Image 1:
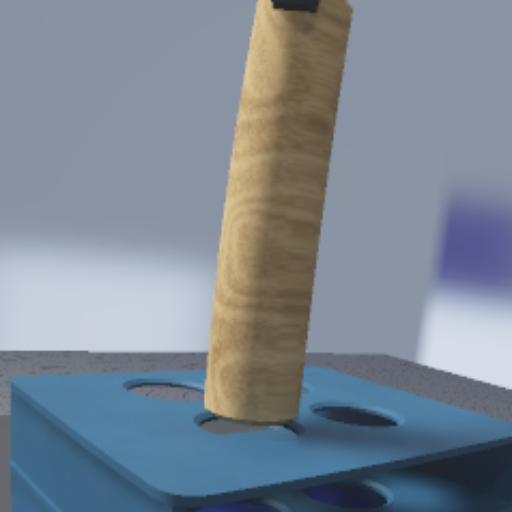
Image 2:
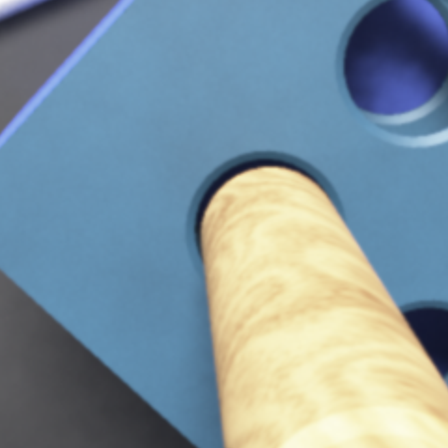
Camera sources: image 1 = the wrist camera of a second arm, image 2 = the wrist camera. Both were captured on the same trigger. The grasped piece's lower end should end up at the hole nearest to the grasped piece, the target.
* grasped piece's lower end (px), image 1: [250, 414]
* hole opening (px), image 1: [249, 424]
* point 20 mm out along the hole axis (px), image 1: [255, 362]
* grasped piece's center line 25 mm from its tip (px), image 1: [258, 336]
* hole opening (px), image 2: [266, 231]
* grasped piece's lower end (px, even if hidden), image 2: [269, 235]
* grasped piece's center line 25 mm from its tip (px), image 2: [281, 267]
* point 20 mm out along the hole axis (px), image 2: [274, 256]
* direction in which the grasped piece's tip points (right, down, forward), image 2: [0.00, 0.00, 1.00]
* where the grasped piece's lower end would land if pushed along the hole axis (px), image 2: [268, 231]
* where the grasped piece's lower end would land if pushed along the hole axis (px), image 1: [249, 424]
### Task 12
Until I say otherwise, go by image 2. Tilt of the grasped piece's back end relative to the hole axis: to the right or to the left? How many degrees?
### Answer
0°
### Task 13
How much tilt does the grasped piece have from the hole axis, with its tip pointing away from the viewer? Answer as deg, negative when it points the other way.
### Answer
0
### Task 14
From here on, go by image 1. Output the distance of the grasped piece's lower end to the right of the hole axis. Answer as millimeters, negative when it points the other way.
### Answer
0.1
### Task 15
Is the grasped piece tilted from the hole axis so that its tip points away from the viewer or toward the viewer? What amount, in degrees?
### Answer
0°
